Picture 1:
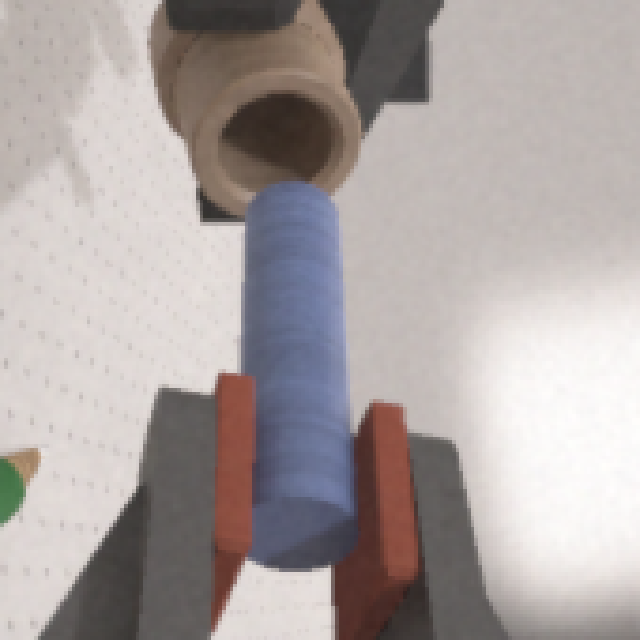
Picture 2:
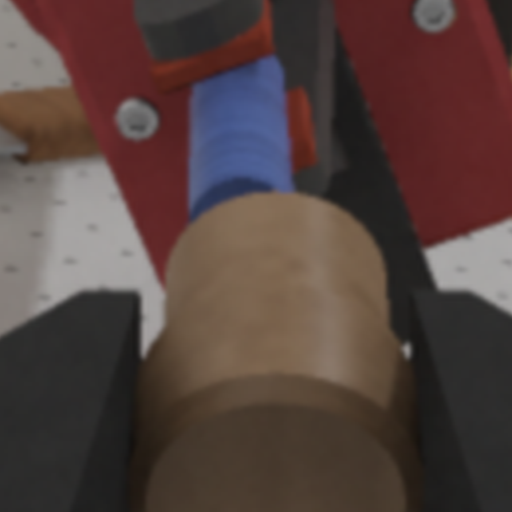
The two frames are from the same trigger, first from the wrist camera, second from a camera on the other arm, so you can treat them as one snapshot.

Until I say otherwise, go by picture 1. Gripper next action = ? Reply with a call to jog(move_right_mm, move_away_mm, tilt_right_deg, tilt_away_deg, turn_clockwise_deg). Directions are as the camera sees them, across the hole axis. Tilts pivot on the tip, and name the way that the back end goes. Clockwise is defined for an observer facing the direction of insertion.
jog(1.0, -2.3, 11, 1, 0)
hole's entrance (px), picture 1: (277, 149)
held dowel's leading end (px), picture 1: (291, 220)
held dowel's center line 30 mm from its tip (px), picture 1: (295, 497)
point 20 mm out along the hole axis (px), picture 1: (328, 285)
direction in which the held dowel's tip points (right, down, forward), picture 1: [-0.01, -0.70, 0.71]
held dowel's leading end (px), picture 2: (242, 227)
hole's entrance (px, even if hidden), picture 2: (275, 280)
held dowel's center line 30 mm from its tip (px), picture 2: (238, 94)
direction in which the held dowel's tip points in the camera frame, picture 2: [0.02, 0.37, -0.93]
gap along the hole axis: 0.8 cm
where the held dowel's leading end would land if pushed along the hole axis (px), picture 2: (240, 286)
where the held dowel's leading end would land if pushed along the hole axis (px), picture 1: (275, 174)

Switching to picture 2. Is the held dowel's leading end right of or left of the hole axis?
left

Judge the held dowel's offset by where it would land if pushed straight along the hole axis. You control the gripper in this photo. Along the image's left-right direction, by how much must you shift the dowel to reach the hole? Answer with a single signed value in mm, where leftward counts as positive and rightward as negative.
-2 mm
